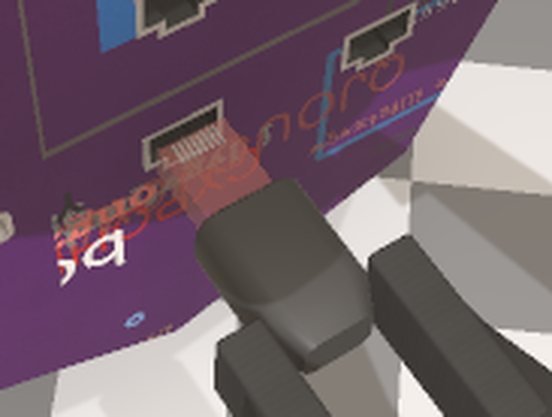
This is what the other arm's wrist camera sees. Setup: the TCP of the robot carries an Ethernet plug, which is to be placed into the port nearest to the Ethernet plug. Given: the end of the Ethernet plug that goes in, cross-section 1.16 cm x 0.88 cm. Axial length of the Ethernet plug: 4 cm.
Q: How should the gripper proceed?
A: It's lined up and straight, so push it straight in.

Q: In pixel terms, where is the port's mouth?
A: [183, 135]

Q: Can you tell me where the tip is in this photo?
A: [190, 145]

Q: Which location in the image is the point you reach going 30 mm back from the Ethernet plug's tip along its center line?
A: [300, 294]

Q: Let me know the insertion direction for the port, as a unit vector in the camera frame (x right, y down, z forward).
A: [-0.56, -0.72, 0.42]

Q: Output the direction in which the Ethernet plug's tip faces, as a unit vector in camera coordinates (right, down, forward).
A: [-0.56, -0.72, 0.42]

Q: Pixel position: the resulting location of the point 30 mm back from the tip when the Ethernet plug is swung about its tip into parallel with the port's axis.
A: [300, 294]

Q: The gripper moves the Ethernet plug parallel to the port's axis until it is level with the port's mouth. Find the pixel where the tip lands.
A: [183, 135]
